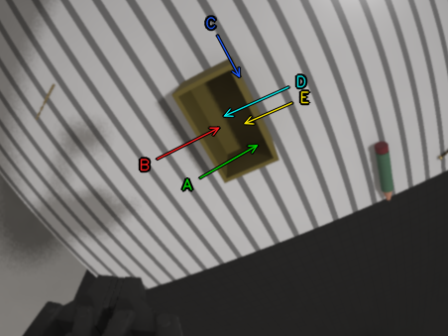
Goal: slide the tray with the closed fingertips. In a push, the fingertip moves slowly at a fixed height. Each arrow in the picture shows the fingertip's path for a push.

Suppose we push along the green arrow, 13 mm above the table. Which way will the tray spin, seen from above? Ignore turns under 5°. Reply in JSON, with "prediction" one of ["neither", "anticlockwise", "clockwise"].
{"prediction": "anticlockwise"}
